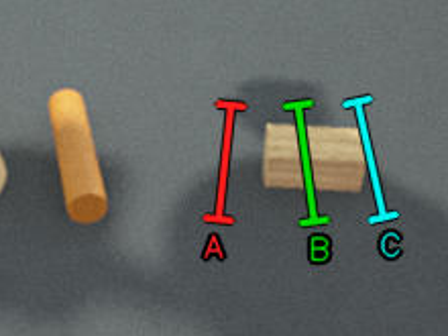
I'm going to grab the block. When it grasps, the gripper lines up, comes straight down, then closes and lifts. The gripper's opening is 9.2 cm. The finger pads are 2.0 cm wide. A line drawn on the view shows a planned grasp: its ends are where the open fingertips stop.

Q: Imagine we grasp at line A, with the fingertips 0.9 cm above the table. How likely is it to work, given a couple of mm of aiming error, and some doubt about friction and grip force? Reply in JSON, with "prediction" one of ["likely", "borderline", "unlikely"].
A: {"prediction": "unlikely"}
